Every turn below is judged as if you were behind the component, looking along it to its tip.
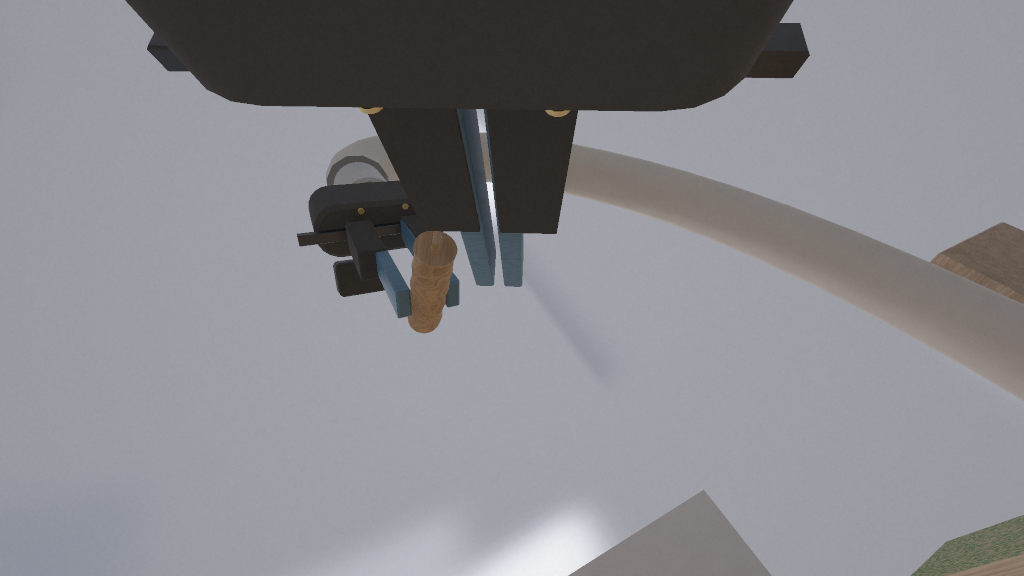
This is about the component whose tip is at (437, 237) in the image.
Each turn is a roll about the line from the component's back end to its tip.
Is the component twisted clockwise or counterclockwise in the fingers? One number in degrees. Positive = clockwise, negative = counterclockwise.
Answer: -22
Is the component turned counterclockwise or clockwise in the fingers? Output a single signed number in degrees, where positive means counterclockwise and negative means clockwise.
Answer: +22
